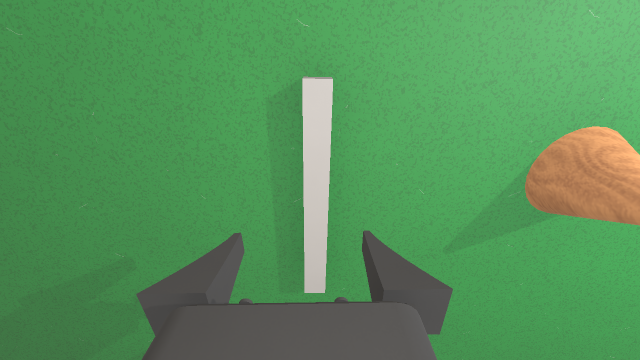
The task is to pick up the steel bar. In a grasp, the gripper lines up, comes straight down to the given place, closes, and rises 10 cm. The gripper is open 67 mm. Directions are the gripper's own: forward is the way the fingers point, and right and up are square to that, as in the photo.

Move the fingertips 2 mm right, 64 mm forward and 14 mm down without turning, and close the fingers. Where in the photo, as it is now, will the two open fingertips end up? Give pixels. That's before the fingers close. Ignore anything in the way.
(268, 203) and (351, 202)

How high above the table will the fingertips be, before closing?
13 mm

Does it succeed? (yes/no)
yes
